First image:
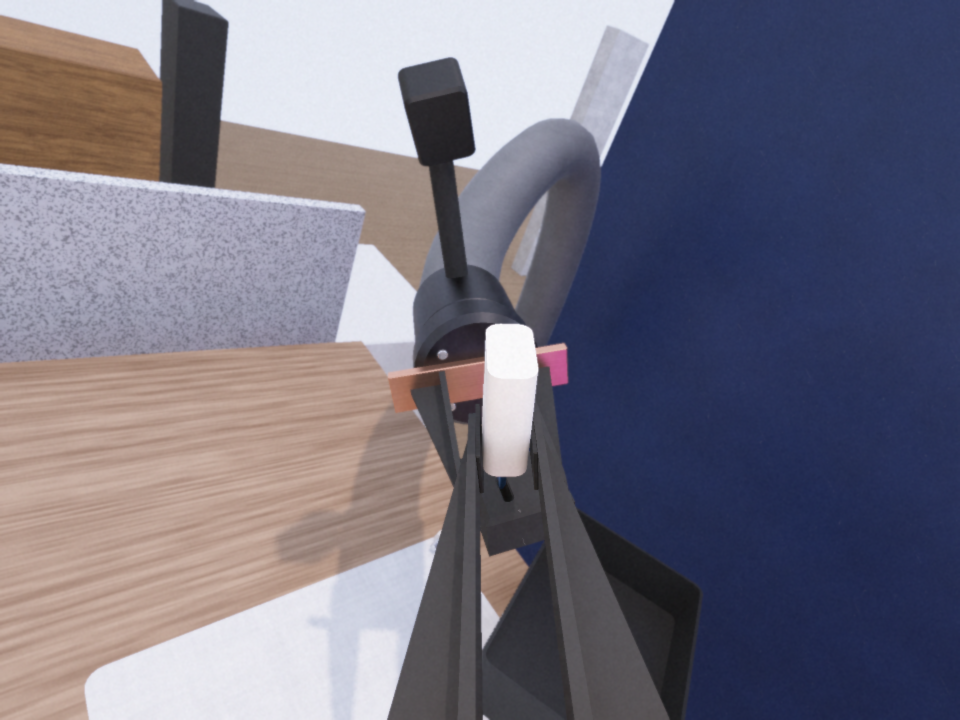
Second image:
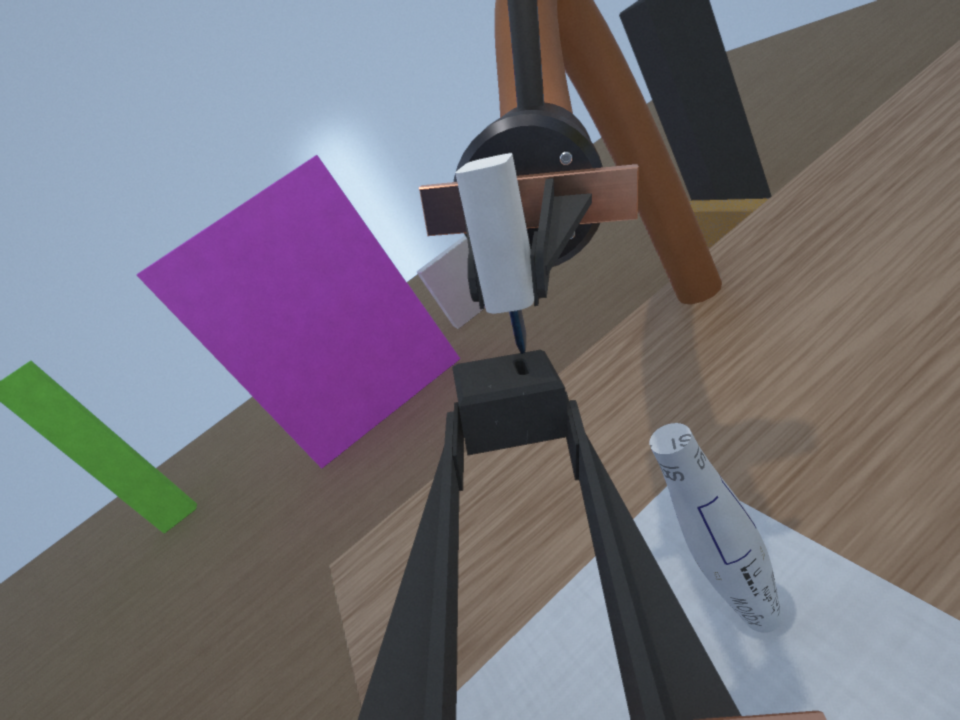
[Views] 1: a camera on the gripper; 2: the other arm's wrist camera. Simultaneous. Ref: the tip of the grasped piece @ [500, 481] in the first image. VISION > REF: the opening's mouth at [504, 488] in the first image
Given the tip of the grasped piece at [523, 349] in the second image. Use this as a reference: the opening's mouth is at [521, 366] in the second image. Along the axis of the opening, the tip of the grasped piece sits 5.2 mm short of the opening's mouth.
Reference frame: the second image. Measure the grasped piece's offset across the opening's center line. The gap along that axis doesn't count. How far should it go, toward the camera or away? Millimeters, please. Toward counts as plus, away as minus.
+1 mm
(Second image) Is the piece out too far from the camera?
Yes
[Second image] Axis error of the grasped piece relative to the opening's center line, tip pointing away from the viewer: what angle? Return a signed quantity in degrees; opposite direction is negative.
0
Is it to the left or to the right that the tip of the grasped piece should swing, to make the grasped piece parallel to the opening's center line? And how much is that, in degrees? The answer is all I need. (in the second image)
Left, 5°
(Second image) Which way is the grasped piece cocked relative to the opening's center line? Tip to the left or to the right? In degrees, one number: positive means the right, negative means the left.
5
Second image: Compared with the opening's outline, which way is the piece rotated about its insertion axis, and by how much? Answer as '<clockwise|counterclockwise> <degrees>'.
clockwise 15
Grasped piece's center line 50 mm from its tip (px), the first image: [509, 363]
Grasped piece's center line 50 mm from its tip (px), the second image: [488, 180]
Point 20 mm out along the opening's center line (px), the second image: [514, 305]
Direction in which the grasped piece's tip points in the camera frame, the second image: [0.21, 0.88, 0.42]
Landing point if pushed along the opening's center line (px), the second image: [525, 364]
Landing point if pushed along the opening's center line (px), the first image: [501, 491]
